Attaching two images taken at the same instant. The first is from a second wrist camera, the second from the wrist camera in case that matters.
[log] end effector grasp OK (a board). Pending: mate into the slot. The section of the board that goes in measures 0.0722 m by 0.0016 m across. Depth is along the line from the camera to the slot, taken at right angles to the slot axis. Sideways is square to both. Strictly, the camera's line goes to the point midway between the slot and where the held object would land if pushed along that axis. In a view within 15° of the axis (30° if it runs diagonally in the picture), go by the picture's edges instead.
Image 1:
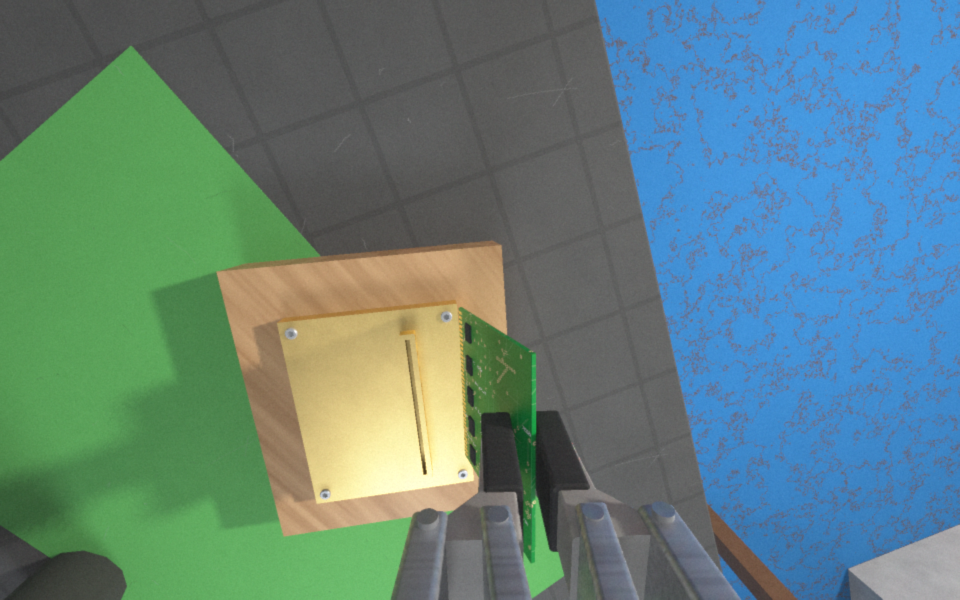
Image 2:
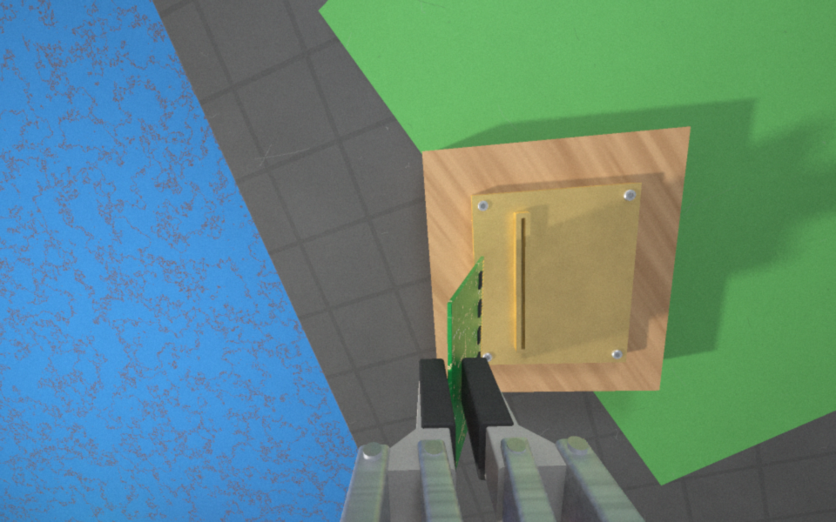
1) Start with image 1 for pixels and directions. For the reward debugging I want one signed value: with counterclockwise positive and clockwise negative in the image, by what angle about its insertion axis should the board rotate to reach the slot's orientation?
3°
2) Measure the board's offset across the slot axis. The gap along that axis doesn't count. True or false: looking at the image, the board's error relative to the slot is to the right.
True
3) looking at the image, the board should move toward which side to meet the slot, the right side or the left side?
the left side
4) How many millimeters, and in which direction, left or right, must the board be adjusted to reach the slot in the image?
22 mm, left
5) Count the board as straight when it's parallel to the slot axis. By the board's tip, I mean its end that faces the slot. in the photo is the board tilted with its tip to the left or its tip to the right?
left
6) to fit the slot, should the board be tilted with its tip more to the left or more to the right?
right
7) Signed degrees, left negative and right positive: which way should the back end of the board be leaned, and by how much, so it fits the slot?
-15°
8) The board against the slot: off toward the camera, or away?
toward the camera
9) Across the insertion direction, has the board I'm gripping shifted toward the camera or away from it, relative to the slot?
It has shifted toward the camera.
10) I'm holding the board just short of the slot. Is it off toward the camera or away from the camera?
It's off toward the camera.
